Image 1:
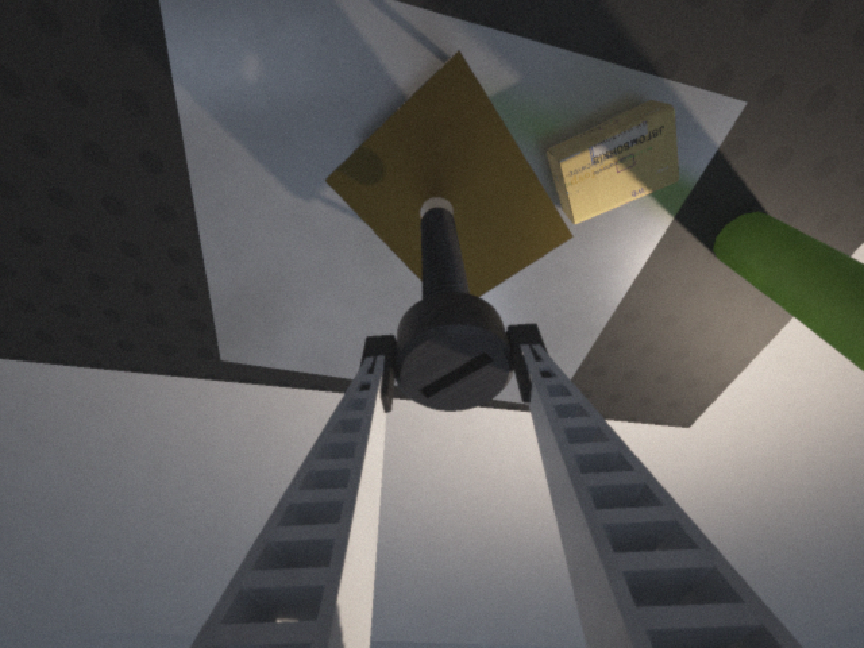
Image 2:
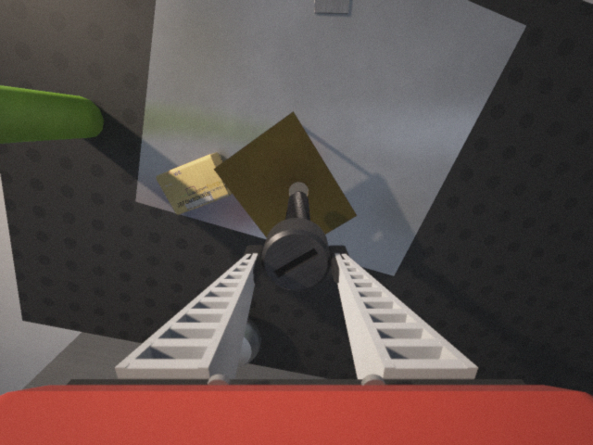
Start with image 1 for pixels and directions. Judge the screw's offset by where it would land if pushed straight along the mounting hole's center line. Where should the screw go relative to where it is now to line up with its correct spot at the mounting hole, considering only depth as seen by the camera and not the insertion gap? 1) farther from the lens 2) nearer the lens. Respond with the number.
1
